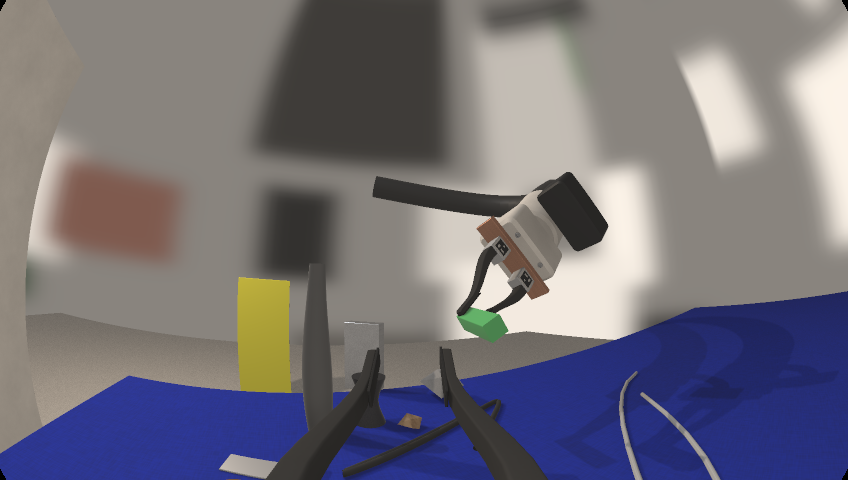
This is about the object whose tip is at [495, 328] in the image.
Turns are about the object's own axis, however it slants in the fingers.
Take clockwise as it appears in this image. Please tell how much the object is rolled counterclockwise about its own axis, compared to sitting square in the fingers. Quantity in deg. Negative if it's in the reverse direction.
-8
